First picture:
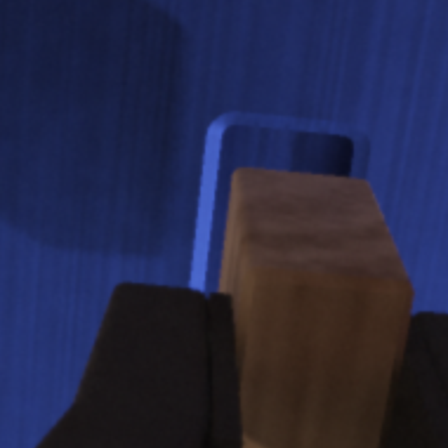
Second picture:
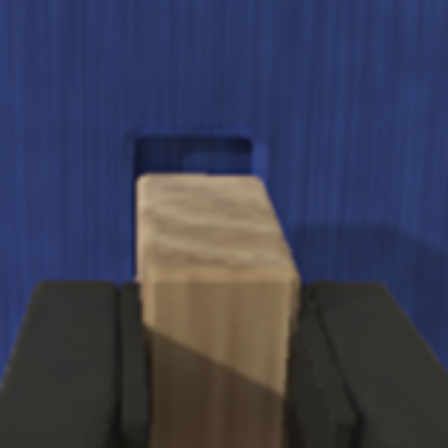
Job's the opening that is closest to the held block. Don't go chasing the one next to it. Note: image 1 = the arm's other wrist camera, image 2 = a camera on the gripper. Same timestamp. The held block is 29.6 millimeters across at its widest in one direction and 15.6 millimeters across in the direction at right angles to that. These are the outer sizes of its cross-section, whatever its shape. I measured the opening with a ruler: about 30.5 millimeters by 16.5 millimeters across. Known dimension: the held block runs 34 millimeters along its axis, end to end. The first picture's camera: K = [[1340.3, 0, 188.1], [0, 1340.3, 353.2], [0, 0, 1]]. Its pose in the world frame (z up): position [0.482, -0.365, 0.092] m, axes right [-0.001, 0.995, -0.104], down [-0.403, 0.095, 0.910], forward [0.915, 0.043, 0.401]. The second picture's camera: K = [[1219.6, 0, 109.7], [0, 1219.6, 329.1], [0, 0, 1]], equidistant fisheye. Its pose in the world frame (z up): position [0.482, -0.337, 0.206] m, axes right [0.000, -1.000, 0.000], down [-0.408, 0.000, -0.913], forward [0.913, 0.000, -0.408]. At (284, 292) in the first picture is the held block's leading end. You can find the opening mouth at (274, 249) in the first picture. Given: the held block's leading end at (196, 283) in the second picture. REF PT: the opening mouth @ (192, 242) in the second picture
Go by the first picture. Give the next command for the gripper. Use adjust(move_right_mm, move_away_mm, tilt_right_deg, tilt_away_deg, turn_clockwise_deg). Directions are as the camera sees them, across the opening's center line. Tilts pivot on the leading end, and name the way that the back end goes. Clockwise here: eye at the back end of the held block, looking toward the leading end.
adjust(-0.3, -0.1, 0, 0, 0)
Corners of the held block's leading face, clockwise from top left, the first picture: (241, 172), (361, 185), (325, 404), (213, 393)
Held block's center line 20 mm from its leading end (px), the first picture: (297, 363)
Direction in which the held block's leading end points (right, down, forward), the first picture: [0.00, -0.41, 0.91]
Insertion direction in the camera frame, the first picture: [0.00, -0.40, 0.92]
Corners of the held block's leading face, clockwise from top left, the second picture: (145, 180), (253, 181), (244, 379), (142, 379)
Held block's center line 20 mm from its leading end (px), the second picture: (208, 348)
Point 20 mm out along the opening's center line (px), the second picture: (202, 297)
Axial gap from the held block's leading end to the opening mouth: 15.3 mm
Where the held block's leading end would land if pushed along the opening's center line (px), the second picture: (189, 242)
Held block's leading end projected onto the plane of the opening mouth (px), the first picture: (276, 249)
